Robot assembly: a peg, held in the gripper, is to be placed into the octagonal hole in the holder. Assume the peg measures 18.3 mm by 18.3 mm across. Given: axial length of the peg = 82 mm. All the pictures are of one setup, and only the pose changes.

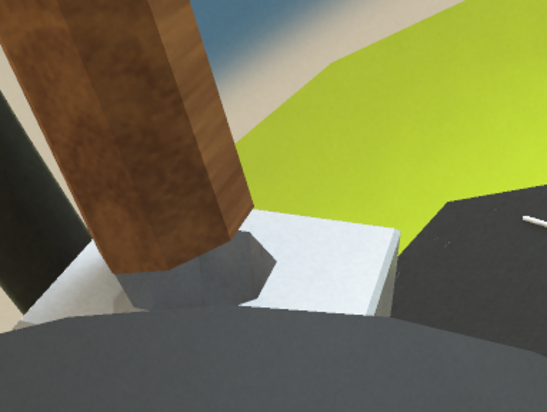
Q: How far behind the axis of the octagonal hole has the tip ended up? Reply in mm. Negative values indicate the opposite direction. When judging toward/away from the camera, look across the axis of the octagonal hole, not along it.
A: 1
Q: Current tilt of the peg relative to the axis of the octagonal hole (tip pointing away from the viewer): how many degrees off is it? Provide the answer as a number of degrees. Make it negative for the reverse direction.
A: -8
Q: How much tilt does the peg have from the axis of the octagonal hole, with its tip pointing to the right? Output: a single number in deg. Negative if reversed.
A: 13
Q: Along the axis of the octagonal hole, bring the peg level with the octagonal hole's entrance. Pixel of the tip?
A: [179, 262]
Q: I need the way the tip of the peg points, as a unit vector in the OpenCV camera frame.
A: [0.30, 0.78, 0.55]
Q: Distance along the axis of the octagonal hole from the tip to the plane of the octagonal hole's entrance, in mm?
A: 5 mm

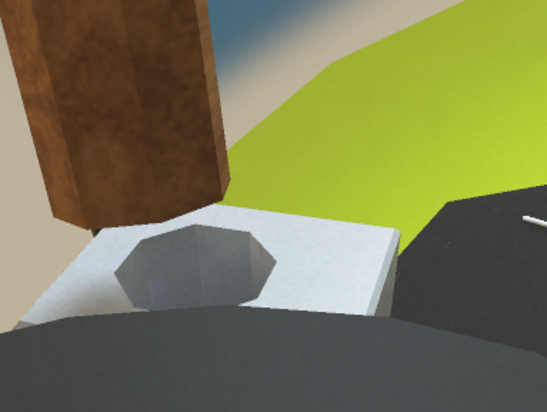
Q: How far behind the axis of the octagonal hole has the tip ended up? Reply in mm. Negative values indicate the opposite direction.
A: -2
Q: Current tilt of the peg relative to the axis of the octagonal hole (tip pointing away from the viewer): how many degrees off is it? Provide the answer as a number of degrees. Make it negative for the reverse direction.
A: -13
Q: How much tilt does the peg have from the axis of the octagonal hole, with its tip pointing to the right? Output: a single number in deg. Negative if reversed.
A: 3
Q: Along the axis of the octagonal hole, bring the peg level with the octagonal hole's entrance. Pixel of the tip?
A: [157, 283]
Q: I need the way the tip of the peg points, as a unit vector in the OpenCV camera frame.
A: [0.13, 0.87, 0.47]
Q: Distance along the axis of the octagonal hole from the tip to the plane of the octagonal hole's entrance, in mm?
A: 12 mm

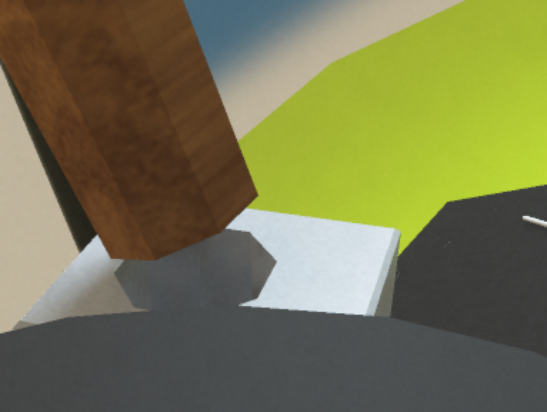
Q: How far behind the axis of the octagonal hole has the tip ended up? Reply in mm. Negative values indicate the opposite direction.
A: 1
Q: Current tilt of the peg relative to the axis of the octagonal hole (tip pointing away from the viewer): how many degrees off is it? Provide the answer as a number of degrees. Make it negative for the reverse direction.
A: -8
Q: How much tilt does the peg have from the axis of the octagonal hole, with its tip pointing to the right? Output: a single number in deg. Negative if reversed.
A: 17
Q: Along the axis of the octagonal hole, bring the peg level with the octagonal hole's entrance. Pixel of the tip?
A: [186, 261]
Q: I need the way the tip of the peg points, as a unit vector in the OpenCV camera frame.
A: [0.36, 0.76, 0.53]
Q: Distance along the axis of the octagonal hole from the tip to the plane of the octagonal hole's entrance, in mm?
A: 7 mm

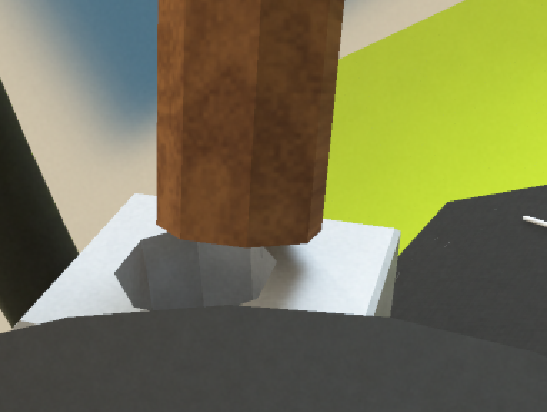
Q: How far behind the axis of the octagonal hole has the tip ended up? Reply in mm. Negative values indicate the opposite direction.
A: 1
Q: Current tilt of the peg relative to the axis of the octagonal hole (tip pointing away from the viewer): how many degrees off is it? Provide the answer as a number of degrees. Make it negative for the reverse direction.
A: -19
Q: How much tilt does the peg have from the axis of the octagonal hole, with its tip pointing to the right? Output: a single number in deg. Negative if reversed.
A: -7
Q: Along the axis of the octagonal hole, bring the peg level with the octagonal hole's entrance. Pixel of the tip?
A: [241, 260]
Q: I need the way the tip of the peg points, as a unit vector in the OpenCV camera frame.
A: [-0.05, 0.93, 0.37]
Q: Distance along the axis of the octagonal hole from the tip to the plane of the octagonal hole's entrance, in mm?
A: 5 mm

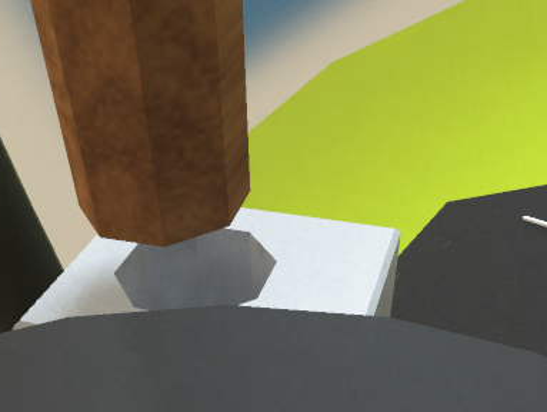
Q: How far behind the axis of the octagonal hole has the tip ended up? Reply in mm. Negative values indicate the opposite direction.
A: 1
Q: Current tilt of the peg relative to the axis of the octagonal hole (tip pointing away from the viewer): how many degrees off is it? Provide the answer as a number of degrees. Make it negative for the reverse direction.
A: 1
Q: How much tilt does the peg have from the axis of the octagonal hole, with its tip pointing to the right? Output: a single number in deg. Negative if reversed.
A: 0
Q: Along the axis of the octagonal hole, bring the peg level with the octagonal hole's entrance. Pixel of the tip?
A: [173, 264]
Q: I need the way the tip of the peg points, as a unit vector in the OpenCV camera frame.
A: [0.06, 0.74, 0.67]
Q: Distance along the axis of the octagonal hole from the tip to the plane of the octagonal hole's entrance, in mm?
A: 9 mm

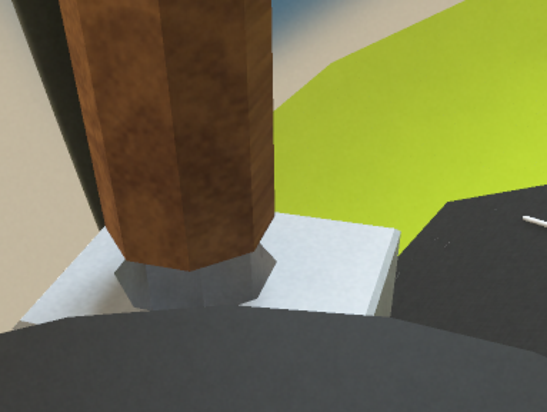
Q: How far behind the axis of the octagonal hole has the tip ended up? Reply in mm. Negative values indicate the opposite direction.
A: 0
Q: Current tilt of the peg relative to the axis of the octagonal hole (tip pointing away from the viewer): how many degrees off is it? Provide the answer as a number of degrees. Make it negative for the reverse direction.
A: 0
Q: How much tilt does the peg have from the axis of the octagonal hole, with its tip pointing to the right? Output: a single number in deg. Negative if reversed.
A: 0
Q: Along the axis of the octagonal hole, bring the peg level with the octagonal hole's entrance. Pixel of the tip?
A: [195, 267]
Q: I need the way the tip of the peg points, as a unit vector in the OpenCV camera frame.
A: [0.06, 0.75, 0.66]
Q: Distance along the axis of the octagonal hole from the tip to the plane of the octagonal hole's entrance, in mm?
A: 6 mm

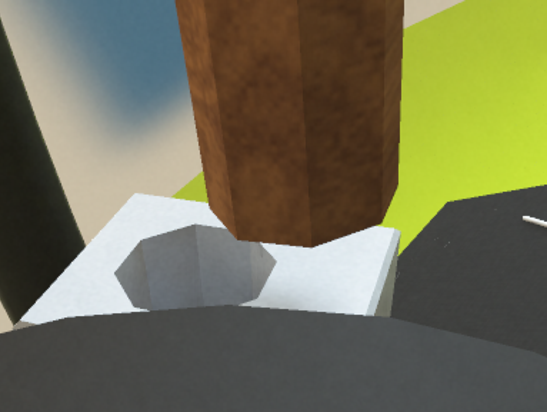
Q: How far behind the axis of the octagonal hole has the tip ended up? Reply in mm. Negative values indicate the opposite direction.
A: -5
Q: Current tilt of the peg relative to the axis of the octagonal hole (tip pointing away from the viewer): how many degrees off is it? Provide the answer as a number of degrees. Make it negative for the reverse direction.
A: -2
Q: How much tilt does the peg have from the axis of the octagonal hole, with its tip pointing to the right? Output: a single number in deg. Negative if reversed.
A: 4
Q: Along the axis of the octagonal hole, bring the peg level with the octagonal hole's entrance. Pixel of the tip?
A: [301, 288]
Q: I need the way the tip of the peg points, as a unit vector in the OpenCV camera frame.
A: [0.13, 0.76, 0.64]
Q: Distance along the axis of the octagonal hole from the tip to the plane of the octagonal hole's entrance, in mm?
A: 12 mm

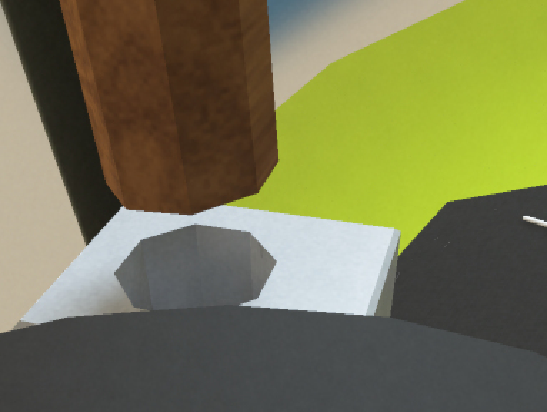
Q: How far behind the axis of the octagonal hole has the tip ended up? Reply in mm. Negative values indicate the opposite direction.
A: 2
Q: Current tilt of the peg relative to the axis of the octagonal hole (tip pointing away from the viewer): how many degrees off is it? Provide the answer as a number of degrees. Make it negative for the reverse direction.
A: -2
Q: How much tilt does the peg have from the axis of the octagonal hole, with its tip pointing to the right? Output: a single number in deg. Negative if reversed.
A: 3
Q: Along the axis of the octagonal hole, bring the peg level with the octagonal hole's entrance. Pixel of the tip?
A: [200, 259]
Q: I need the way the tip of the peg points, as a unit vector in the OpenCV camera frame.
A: [0.12, 0.76, 0.64]
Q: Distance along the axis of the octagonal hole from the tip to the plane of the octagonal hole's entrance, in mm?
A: 12 mm
